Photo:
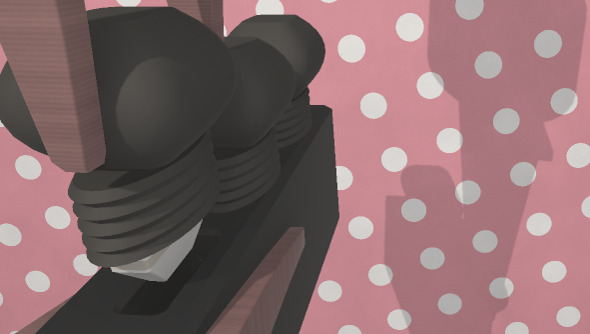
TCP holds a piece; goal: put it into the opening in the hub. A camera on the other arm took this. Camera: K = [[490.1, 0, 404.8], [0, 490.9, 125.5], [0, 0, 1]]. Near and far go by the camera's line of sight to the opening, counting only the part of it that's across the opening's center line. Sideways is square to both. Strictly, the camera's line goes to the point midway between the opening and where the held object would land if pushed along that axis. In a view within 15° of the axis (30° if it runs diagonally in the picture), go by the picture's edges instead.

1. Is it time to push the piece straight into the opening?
Yes. It's lined up and straight, so push it straight in.

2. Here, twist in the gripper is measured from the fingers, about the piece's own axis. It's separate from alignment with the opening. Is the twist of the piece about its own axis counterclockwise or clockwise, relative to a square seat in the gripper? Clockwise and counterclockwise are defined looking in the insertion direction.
Counterclockwise

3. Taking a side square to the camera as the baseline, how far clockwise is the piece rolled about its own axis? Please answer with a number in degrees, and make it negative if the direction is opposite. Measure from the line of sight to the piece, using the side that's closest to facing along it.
+34

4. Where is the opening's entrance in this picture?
(173, 266)

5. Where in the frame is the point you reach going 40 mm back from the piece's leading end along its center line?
(126, 62)

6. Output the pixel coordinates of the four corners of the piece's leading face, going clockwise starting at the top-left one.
(177, 246), (193, 246), (166, 281), (148, 280)

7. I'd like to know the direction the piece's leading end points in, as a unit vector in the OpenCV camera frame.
[0.01, 0.93, 0.37]

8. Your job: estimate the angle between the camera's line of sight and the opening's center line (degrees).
57 deg

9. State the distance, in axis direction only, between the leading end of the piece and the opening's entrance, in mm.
0.7 mm

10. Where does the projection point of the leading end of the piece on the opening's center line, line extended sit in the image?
(173, 263)

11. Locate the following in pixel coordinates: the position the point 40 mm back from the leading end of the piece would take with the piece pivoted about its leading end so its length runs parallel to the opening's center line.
(127, 61)

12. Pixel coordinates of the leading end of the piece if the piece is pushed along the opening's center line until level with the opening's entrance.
(172, 265)

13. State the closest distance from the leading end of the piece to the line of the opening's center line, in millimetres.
0.3 mm
